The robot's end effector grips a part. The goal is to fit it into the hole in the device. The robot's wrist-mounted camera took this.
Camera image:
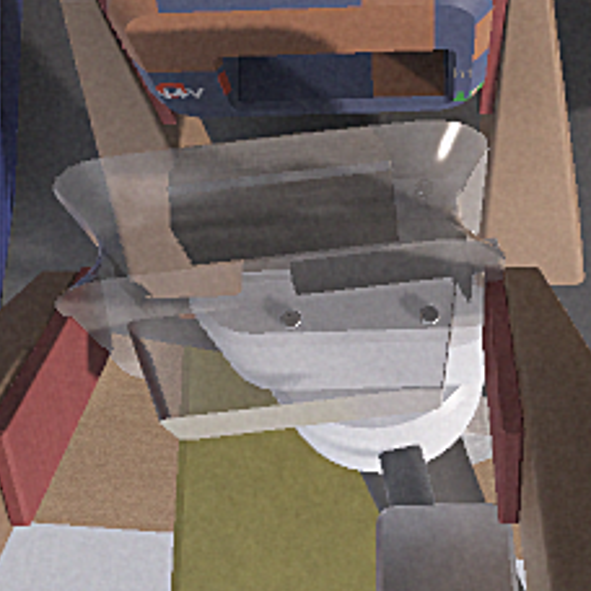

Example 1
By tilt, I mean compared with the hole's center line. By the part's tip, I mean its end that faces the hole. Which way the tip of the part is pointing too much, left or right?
It points too much to the left.

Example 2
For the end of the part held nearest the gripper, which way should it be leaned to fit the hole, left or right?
left

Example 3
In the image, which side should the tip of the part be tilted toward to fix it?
Right

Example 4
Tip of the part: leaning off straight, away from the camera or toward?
Away

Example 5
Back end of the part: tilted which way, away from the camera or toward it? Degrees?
Toward the camera, 4°

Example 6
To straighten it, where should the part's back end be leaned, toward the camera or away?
It should be leaned away from the camera.

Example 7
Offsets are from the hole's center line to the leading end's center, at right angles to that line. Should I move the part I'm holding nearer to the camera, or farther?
I should move it nearer.

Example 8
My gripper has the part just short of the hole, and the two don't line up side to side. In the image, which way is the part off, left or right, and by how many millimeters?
Left, 8.4 mm
